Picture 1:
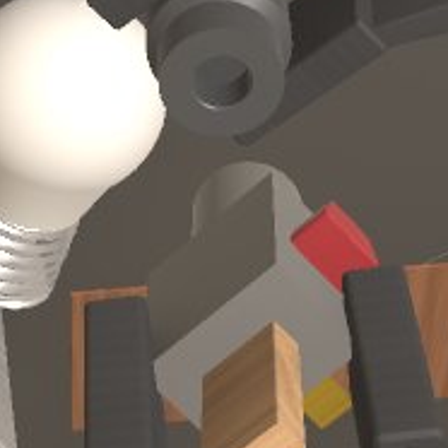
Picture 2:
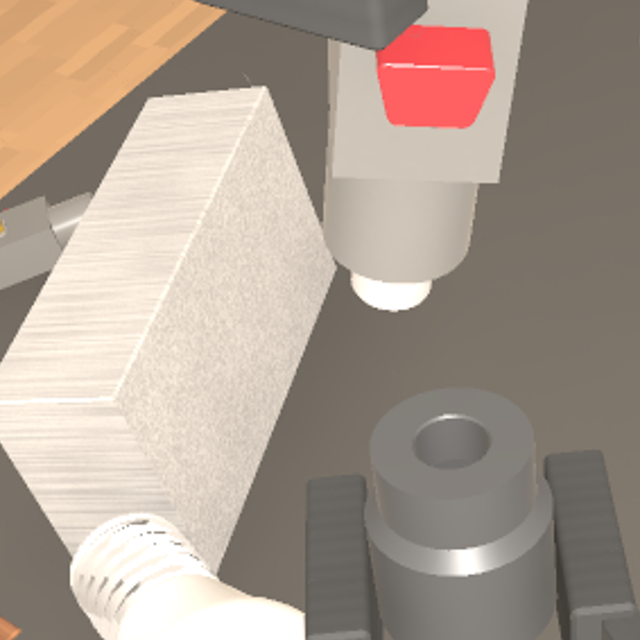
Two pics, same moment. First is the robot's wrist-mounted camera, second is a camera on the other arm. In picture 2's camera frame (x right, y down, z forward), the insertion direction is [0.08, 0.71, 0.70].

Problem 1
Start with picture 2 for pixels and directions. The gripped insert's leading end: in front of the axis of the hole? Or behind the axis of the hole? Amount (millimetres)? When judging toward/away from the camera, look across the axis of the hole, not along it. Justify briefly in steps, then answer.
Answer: Picture 2: tip at (390, 284), hole at (451, 441)
Picture 1: tip at (247, 191), hole at (221, 83)
Let g be the gap along the axis, d the offset away from picture 2's camera, and s the offset to the right in picture 2
s ≈ -3.9 mm
In picture 2 it looks 14.2 mm out along the axis: 0.74 g + 0.68 d + 0.01 s = 14.2
In picture 1 it looks 2.1 mm across the axis (right is positive): -0.77 d - 0.64 s = 2.1
Solving: g = 18.8 mm, d = 0.5 mm
Answer: behind, 0.5 mm
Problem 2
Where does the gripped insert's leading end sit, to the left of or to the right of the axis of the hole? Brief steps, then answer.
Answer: Tip at (390, 284), hole at (451, 441)
Gap along the axis ≈ 18.9 mm
Pushed straight in, it lands at (410, 442)
Its miss has a component of 40.5 px to the left
Scale that way ≈ 10.49 px/mm
Offset = 40.5 / 10.49 = 3.9 mm
Answer: left
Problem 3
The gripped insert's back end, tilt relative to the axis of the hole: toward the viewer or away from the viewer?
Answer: toward
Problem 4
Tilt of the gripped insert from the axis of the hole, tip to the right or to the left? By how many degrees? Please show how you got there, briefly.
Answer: Tip at (390, 284)
20 mm back along its center line: (410, 94)
If it were straight, that would be at (365, 80)
The difference has a component of 44.0 px to the right
At about 12.74 px/mm, that's 44.0 / 12.74 = 3.5 mm
Its back end leans asin(3.5 / 20) = 10° that way, so its tip points to the left
Answer: left, 10°
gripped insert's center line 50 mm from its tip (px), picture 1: (251, 413)
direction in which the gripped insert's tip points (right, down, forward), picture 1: [0.02, -0.47, 0.88]
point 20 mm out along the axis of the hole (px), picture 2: (434, 272)
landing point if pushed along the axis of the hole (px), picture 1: (239, 104)
